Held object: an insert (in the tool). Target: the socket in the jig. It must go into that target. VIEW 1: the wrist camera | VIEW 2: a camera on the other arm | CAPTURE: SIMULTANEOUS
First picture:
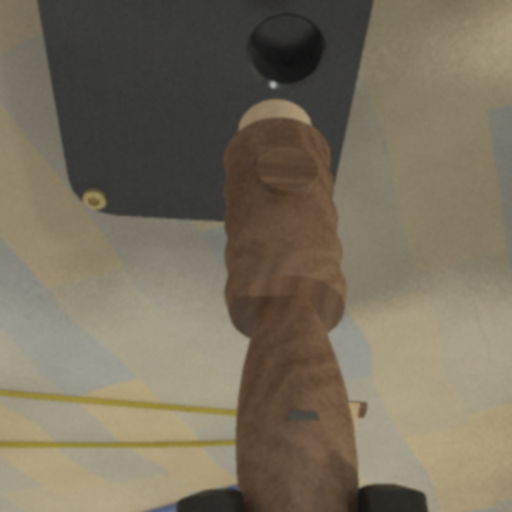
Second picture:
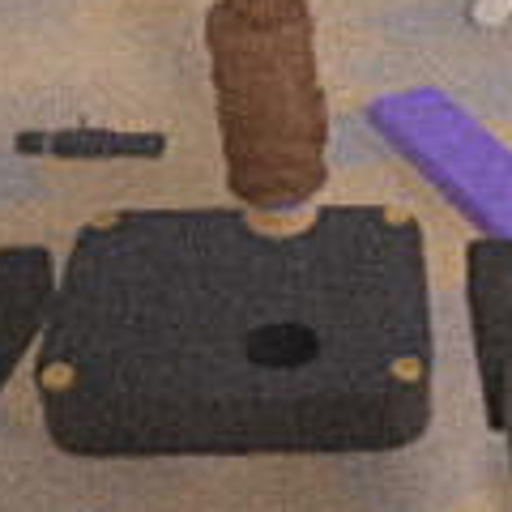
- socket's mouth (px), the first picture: [286, 53]
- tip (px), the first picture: [275, 129]
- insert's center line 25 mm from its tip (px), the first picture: [282, 236]
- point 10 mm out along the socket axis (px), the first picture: [288, 82]
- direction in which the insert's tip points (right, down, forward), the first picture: [-0.05, -0.83, 0.55]
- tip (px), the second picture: [282, 216]
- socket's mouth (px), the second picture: [281, 342]
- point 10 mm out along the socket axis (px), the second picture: [278, 300]
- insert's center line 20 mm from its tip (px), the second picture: [270, 119]
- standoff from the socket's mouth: 27 mm
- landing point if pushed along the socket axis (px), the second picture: [289, 331]
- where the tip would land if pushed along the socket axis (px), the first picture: [271, 44]

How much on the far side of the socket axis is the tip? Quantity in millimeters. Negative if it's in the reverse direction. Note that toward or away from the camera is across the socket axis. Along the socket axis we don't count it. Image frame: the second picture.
3

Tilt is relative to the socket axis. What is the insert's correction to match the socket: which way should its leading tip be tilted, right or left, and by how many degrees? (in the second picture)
Left, 2.5 degrees

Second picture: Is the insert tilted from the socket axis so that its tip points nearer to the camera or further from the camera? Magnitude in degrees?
1.1° further

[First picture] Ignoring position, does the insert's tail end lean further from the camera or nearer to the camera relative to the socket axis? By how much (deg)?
2.5° further

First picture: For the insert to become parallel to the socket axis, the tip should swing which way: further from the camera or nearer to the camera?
further

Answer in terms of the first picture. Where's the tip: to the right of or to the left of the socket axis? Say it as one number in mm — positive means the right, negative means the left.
-3

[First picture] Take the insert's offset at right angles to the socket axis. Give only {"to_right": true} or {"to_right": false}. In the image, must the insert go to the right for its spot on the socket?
{"to_right": true}
